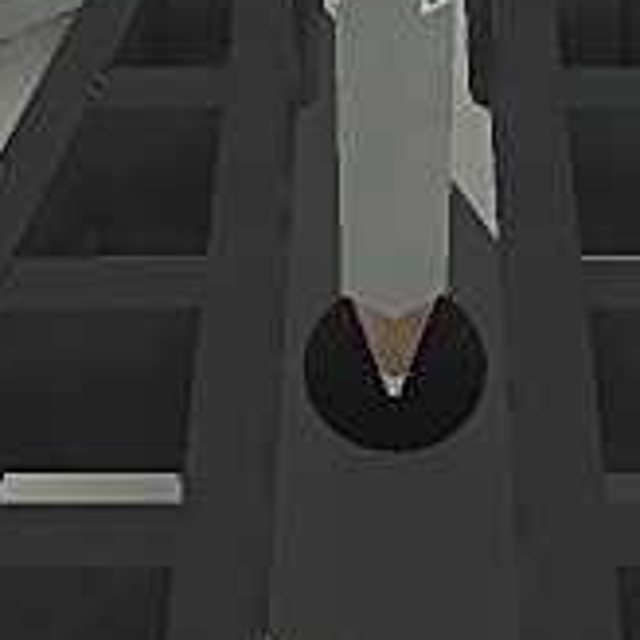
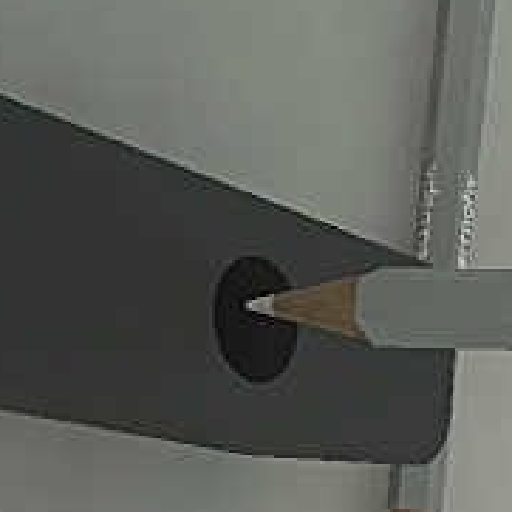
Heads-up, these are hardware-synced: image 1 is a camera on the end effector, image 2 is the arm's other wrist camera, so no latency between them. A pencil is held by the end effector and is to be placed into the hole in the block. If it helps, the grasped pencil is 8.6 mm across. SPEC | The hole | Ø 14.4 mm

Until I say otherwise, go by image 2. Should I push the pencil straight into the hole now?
Yes. It's lined up and straight, so slide it straight in.
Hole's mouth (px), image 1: (395, 365)
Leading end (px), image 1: (393, 391)
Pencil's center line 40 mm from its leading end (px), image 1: (393, 85)
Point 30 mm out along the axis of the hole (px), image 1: (395, 145)
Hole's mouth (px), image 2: (257, 319)
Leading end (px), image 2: (248, 305)
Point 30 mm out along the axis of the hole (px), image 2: (477, 323)
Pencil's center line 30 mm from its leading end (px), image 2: (469, 308)
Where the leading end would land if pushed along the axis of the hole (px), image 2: (247, 305)
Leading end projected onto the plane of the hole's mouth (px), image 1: (393, 392)
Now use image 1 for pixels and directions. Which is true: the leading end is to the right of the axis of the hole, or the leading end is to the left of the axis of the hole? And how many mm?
Left, 0.1 mm
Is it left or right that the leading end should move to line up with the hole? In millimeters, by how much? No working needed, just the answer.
Right, 0.1 mm
